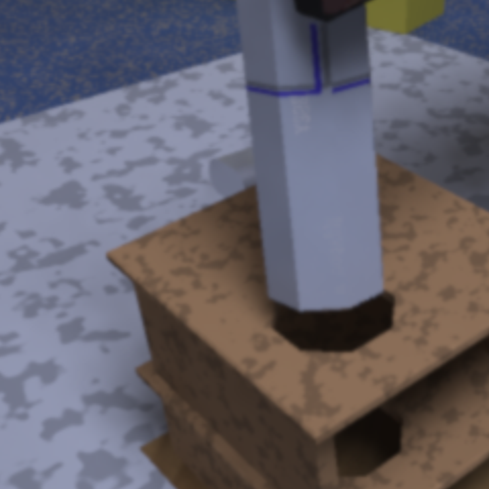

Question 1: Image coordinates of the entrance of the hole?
x=334, y=312

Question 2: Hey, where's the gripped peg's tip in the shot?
x=327, y=286

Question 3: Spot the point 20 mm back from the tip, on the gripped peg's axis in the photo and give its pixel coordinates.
x=315, y=153

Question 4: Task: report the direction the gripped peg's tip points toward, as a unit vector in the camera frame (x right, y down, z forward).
[0.06, 0.93, 0.35]

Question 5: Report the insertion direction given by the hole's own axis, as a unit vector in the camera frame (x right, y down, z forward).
[0.06, 0.84, 0.54]

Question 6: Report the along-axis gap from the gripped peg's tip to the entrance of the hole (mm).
4 mm

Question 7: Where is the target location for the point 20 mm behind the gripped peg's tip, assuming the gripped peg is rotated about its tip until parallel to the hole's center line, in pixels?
x=314, y=166

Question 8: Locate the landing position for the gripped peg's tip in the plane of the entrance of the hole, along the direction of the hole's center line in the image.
x=329, y=309

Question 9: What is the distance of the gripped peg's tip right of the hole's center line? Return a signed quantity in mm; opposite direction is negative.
-1

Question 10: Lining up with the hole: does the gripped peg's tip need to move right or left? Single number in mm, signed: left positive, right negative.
-1

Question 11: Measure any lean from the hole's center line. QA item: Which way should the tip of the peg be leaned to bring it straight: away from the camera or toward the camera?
The tip should be leaned 12° away from the camera.

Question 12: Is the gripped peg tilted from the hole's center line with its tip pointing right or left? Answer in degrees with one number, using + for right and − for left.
-1
